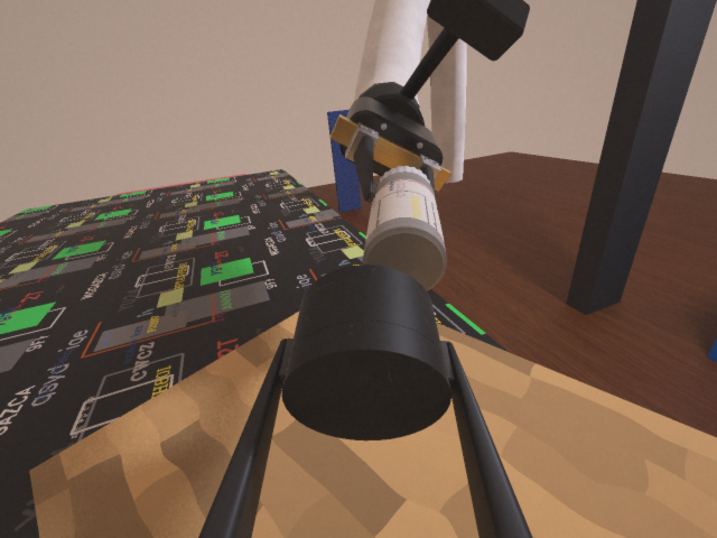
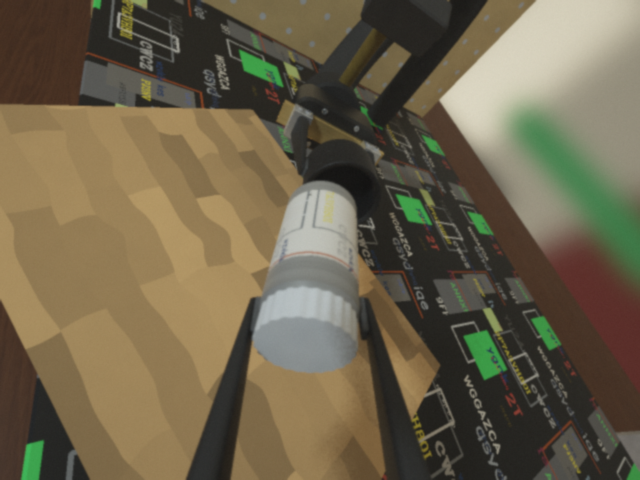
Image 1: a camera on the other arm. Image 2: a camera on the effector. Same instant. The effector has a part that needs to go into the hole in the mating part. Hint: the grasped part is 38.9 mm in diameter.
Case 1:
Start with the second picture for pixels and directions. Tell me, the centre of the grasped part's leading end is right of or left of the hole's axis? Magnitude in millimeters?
left, 13 mm
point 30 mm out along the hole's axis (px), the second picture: (345, 226)
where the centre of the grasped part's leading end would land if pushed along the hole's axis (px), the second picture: (320, 184)
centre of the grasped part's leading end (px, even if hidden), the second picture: (322, 209)
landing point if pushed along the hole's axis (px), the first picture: (410, 311)
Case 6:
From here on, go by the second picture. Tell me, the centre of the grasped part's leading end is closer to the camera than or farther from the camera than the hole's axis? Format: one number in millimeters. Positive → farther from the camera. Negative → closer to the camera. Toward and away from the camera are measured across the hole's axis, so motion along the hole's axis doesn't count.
-12
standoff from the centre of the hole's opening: 28 mm
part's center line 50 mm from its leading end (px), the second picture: (313, 274)
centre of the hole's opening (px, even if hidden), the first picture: (366, 315)
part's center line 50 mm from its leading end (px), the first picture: (403, 217)
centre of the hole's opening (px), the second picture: (341, 198)
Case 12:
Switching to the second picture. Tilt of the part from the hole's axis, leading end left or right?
right
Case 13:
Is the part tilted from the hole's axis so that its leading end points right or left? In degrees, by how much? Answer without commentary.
right, 6°
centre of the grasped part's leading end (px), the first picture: (404, 266)
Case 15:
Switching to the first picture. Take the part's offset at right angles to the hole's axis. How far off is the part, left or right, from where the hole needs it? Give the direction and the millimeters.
18 mm right
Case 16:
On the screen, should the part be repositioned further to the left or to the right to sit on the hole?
It should be repositioned further to the left.
